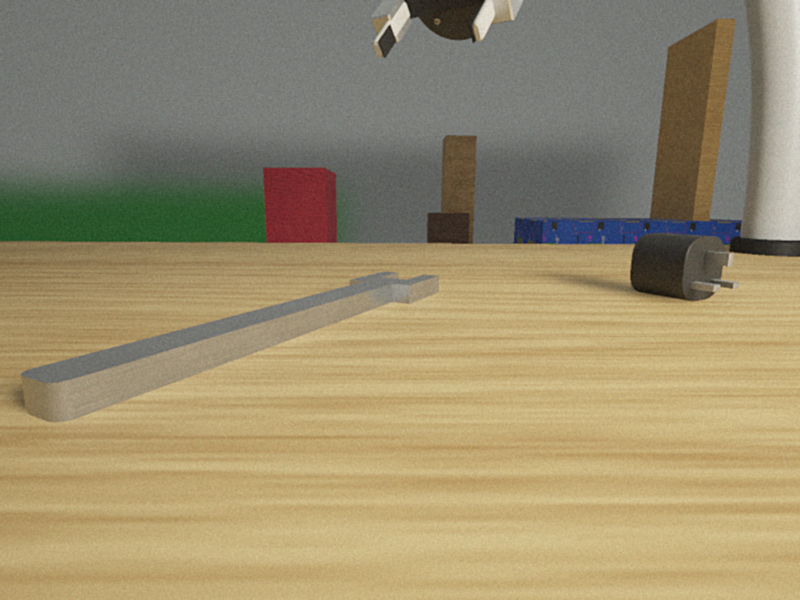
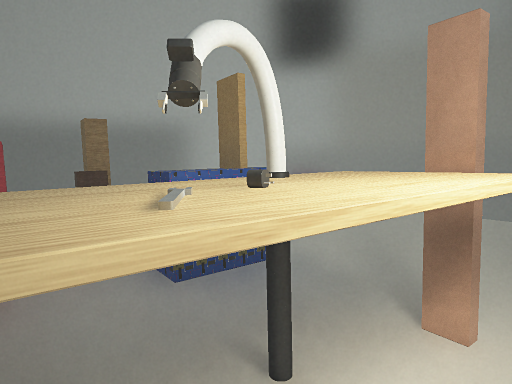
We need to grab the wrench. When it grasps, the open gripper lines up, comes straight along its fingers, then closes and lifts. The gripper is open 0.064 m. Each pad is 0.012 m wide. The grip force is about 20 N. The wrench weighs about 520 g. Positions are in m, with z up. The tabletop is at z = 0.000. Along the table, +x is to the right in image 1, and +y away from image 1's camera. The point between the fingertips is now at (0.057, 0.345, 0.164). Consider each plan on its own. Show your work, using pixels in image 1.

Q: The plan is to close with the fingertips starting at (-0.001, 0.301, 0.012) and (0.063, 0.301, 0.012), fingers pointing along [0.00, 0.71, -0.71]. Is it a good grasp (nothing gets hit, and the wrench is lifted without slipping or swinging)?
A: Open fingertips: (330, 283) and (433, 284)
Their height above the table: 0.012 m
Way in: clear.
The fingers overlap it by 0.006 m from their tips.
They meet a corner or a slope.
That's too steep for friction to hold.
Answer: No.

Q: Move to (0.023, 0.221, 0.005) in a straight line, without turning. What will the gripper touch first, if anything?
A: Path of the gripper's tip: (424, 42) to (358, 327)
Height above the table: 0.164 m to 0.005 m
After 0.191 m, a finger hits the wrench at (316, 301).
Answer: The wrench

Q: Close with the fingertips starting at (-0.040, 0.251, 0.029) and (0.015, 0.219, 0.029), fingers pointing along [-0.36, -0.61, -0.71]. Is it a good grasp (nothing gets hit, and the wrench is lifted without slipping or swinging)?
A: Open fingertips: (240, 267) and (340, 277)
Their height above the table: 0.029 m
Way in: clear.
Between the pads: nothing. They close 0.018 m short of it.
Answer: No

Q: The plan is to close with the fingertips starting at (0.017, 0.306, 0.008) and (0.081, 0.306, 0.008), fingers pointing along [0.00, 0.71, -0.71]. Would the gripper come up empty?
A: Open fingertips: (360, 289) and (461, 290)
Their height above the table: 0.008 m
Way in: a finger hits the wrench at (358, 286).
Answer: Yes.

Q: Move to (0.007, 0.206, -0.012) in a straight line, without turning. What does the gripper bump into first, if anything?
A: Path of the gripper's tip: (424, 42) to (319, 374)
Height above the table: 0.164 m to -0.012 m
After 0.194 m, a finger hits the wrench at (294, 302).
Answer: The wrench
